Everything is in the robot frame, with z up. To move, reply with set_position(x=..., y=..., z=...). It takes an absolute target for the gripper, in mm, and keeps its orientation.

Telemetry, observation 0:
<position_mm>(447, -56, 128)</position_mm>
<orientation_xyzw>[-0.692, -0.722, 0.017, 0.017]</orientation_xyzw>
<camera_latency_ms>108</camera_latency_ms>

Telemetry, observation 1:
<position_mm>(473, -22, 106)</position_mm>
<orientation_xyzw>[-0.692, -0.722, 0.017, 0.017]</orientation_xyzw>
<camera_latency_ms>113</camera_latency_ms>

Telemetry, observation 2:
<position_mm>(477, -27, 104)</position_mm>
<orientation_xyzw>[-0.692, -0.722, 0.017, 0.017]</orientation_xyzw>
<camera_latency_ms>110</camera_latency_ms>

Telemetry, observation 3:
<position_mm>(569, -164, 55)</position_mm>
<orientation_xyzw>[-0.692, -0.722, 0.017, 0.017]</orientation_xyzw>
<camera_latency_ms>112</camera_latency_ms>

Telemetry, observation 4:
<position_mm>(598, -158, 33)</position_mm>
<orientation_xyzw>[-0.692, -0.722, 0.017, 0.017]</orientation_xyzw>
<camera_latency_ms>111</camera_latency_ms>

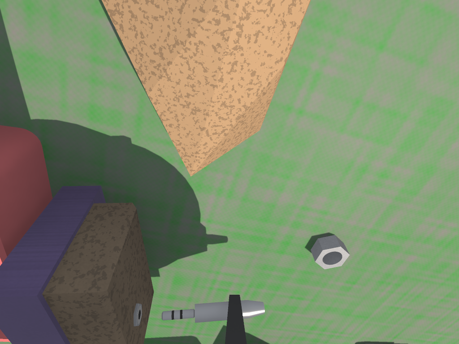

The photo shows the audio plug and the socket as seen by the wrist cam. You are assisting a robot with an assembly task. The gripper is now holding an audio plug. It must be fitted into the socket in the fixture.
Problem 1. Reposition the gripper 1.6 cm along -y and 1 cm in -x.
set_position(x=588, y=-174, z=33)

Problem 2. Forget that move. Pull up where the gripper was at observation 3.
(569, -164, 55)

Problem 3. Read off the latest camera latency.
111 ms
